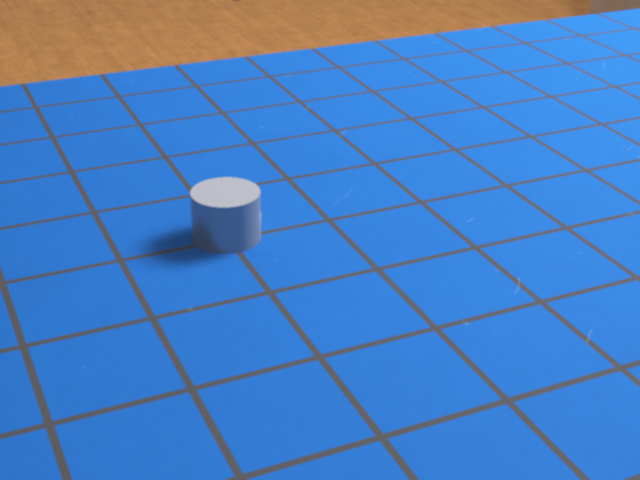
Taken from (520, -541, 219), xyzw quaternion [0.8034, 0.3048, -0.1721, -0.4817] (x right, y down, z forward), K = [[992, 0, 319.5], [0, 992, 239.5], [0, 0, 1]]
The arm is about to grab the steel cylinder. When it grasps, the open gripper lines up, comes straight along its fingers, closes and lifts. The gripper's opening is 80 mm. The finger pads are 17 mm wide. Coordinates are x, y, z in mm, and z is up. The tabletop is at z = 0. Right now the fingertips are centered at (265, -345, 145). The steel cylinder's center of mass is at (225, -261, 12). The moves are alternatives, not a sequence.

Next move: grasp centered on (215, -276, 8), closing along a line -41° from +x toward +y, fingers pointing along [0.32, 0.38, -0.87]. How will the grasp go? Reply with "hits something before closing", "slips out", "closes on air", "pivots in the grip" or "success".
slips out

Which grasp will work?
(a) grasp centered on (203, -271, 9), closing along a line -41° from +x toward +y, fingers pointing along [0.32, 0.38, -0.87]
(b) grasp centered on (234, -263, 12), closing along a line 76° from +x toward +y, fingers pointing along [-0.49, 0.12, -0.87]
(b)
